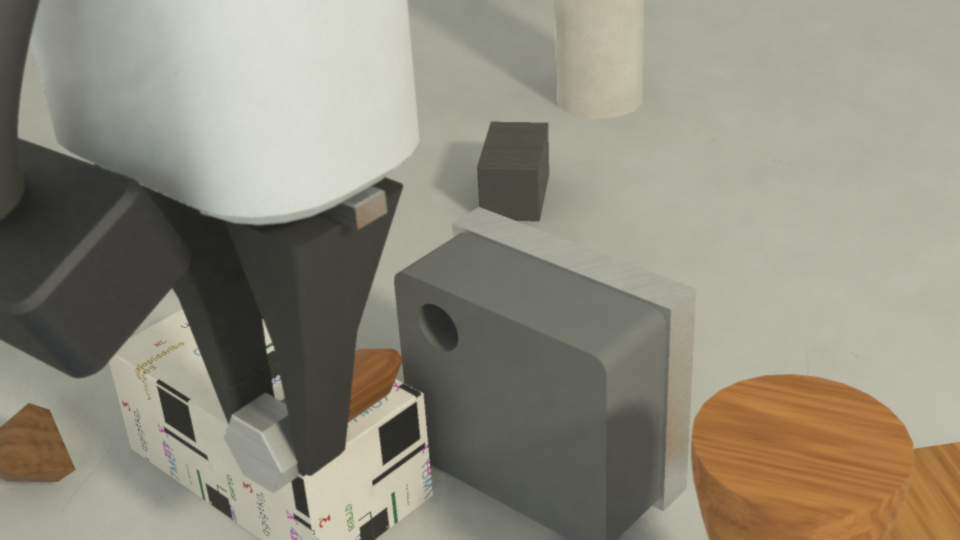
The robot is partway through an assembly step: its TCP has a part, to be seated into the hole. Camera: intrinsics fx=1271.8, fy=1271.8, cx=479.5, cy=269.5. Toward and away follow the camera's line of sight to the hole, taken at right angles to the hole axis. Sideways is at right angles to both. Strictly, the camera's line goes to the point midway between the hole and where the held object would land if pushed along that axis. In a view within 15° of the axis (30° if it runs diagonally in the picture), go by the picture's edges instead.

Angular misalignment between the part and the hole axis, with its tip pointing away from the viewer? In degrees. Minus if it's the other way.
0

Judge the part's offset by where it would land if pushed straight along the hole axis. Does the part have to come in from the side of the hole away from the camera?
No

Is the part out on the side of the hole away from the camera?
No
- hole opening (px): [438, 327]
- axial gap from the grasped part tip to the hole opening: 20 mm
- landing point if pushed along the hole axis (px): [443, 323]
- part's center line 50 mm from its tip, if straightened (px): [260, 449]
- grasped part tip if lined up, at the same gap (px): [390, 360]
